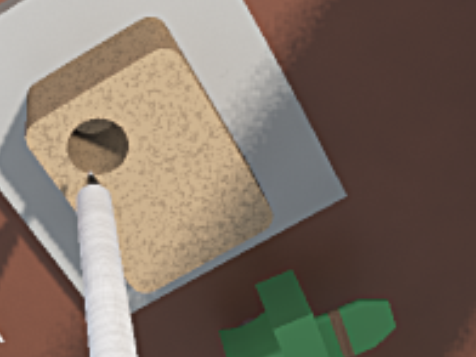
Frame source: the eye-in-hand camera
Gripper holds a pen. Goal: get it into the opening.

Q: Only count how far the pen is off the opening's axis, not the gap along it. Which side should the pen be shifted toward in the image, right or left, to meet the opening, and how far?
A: Right, 2.7 mm
